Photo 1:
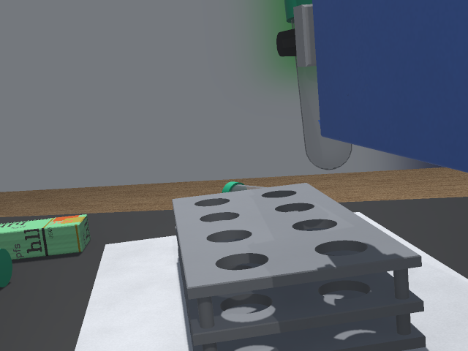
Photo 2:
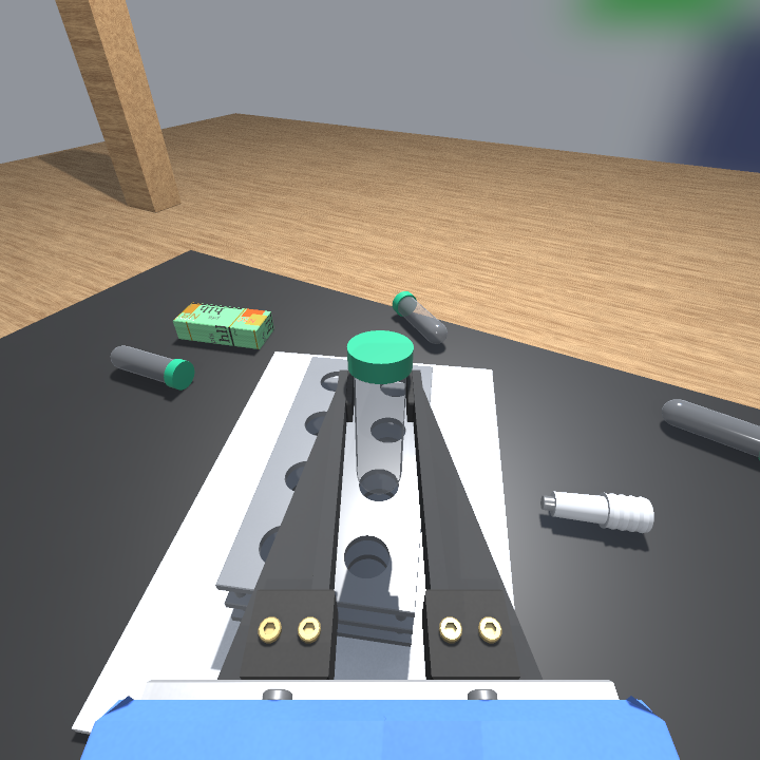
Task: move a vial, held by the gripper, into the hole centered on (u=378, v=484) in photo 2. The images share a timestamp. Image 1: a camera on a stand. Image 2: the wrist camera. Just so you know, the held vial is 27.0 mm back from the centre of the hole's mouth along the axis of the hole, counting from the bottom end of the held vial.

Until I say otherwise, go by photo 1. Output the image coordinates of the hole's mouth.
(314, 224)
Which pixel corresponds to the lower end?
(330, 169)
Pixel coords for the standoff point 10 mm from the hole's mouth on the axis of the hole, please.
(312, 202)
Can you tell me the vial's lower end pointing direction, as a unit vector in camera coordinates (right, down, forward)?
[0.12, 0.99, 0.07]
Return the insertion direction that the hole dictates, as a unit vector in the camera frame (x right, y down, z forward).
[0.10, 0.98, 0.16]
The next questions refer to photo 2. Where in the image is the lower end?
(379, 486)
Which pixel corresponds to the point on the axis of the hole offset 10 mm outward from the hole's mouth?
(378, 471)
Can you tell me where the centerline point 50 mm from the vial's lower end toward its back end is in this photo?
(379, 387)
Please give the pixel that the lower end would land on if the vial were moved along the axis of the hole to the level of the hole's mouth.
(379, 523)
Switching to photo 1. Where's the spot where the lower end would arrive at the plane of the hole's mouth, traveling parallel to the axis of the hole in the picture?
(335, 236)
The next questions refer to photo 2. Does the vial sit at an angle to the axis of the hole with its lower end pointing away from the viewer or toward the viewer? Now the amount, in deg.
toward, 5 degrees
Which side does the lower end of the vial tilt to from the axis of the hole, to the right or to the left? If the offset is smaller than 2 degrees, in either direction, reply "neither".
neither
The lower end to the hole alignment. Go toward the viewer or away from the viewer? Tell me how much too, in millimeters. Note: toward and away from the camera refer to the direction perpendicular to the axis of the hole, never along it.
away, 21.3 mm
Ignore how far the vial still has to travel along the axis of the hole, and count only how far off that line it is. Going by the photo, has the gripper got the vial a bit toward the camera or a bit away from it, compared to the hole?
A bit toward the camera, 21.3 mm.
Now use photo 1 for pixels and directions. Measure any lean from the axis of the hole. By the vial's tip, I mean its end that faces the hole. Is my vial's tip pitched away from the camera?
No.
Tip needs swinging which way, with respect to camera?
Away from the camera.
